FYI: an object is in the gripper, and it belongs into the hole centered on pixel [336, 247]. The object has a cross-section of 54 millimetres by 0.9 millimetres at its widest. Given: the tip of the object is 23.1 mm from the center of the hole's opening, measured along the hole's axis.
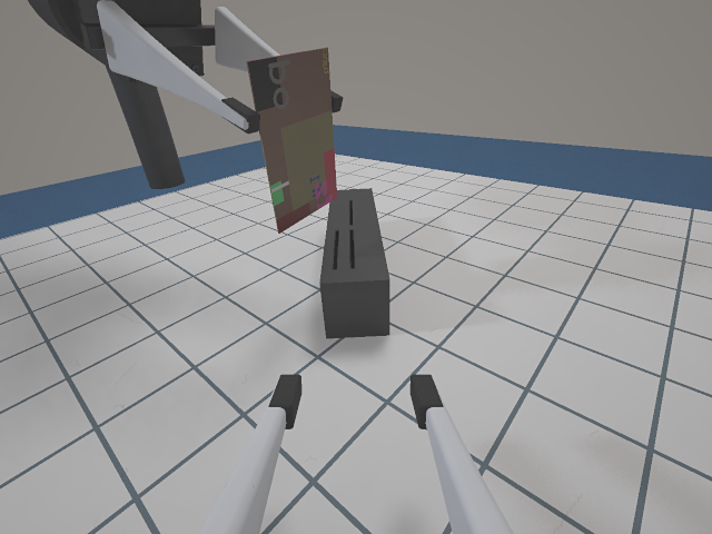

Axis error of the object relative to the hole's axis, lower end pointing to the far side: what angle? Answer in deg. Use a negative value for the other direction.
8

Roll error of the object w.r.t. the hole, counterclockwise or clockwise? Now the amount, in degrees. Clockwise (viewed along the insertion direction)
37° clockwise

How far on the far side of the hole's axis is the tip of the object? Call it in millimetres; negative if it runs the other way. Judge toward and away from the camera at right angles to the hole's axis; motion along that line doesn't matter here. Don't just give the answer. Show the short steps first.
Lower end at [310, 214], hole at [336, 247]
Gap along the axis ≈ 23.1 mm
Pushed straight in, it lands at [314, 247]
Its miss has a component of 2.0 px to the far side
Scale that way ≈ 0.69 px/mm
Offset = 2.0 / 0.69 = 2.9 mm
Final answer: 2.9

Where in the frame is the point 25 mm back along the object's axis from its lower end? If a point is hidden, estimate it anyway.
[305, 176]

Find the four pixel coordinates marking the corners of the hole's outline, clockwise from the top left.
[335, 230], [338, 230], [336, 268], [332, 268]

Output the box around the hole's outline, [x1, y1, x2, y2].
[332, 230, 338, 268]

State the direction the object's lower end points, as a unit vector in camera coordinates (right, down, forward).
[0.02, 0.79, 0.61]

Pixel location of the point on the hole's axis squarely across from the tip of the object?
[333, 214]
